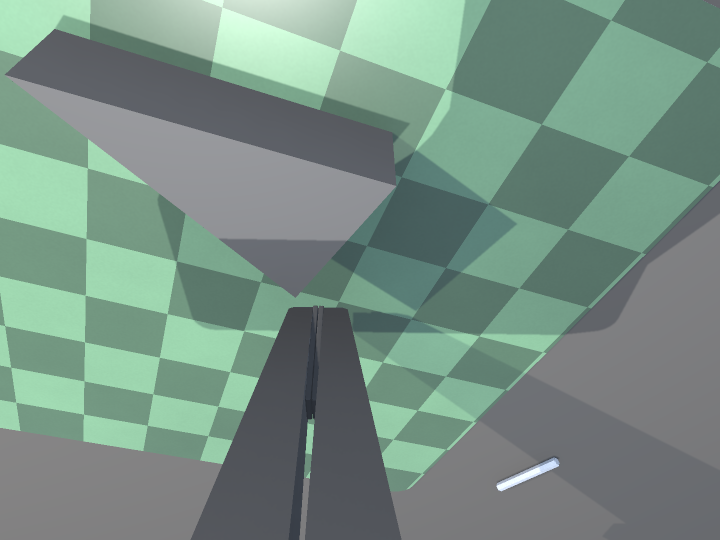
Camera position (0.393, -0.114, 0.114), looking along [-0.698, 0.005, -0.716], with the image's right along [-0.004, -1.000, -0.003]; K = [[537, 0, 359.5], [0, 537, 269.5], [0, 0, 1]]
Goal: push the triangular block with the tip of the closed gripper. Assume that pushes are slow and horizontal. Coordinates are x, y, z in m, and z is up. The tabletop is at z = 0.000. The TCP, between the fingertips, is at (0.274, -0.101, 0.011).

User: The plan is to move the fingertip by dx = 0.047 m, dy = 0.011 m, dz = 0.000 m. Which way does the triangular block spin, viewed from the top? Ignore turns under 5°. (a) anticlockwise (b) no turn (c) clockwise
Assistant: b
